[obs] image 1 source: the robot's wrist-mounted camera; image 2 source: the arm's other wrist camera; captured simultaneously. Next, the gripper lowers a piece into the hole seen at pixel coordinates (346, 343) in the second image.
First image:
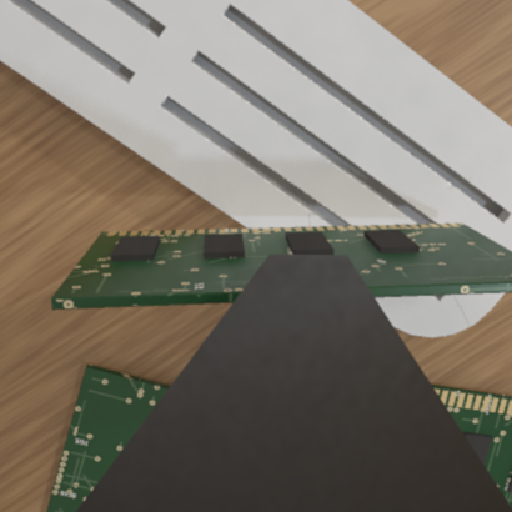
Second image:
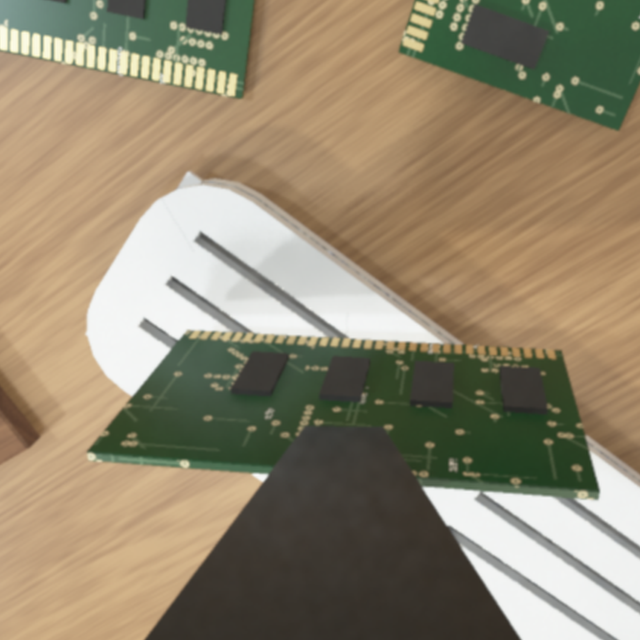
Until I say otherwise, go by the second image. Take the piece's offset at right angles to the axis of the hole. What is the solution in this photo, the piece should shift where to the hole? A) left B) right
A

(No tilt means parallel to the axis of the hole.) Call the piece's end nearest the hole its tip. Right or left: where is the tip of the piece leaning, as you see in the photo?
right

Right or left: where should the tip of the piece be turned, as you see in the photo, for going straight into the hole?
left

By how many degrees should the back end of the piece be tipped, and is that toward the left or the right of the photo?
4.0°, toward the right.

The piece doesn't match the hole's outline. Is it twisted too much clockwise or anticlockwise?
anticlockwise

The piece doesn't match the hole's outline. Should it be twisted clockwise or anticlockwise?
clockwise

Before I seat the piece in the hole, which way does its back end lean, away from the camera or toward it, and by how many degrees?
Away from the camera, by 6.0 degrees.

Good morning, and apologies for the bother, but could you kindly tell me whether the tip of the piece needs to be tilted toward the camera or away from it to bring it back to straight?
Away

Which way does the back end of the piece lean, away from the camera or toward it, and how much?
Away from the camera, 6.0 degrees.

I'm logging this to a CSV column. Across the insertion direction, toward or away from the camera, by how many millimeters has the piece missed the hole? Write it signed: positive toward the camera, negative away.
4

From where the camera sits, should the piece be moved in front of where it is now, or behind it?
behind

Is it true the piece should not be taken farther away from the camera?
No
